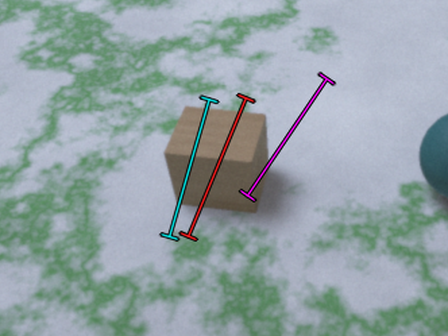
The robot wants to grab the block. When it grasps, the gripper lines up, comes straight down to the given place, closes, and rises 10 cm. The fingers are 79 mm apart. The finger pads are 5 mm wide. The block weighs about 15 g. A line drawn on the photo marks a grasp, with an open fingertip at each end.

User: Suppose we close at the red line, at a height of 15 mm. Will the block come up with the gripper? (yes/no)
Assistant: yes
